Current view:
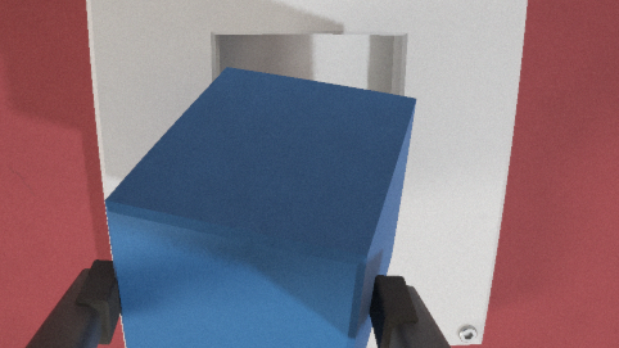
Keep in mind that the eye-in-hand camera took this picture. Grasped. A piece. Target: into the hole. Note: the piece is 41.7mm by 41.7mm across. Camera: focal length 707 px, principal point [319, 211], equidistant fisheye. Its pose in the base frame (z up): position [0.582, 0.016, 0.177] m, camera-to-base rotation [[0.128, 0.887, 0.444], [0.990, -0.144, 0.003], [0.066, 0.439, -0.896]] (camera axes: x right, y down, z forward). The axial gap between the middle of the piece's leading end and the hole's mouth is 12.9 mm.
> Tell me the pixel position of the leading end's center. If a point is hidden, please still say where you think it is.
[314, 162]
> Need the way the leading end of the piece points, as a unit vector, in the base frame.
[-0.09, 0.32, -0.94]
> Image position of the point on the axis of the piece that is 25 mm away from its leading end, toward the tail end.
[283, 224]
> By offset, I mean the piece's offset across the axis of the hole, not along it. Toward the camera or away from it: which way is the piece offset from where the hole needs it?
Away
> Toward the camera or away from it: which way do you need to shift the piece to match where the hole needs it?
Toward
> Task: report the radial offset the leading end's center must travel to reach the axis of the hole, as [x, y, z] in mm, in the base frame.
[-4.9, 0.0, 0.0]
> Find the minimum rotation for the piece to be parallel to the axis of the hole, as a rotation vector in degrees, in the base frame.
[-19, -5, 0]
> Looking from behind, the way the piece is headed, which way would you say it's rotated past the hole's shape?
Clockwise.
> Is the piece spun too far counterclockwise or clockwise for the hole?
Clockwise
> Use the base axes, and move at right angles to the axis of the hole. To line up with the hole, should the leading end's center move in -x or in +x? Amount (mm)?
5 mm -x
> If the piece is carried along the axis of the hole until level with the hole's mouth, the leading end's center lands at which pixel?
[311, 143]
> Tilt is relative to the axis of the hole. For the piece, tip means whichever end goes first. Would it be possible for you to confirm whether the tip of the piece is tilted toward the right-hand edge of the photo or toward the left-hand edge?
It is tilted toward the right-hand edge.
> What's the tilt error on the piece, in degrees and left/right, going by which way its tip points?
19° right
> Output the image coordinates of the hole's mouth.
[308, 124]
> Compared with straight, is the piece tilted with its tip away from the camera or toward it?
It's tilted with its tip toward the camera.
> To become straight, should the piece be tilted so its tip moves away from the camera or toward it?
It should be tilted so its tip moves away from the camera.
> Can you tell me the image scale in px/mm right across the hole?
4.1
